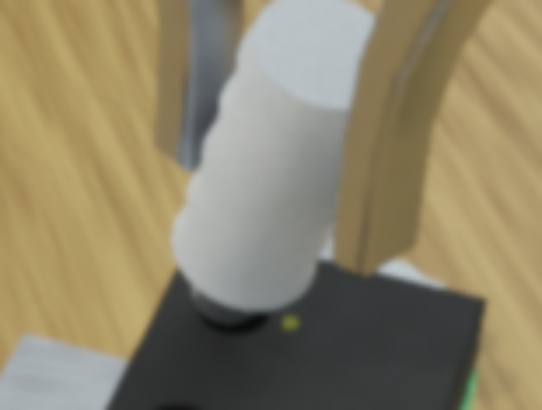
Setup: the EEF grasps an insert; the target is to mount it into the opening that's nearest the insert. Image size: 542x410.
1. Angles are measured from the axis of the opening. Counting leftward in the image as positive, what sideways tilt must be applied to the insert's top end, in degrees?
12°
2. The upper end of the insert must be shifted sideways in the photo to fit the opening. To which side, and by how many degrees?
Left, 12°
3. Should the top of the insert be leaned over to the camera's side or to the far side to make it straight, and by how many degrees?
To the far side, 10 degrees.
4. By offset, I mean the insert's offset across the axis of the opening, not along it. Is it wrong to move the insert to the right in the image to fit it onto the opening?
No
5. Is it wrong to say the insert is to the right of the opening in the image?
Yes
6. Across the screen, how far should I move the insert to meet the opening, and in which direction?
1.5 mm to the right
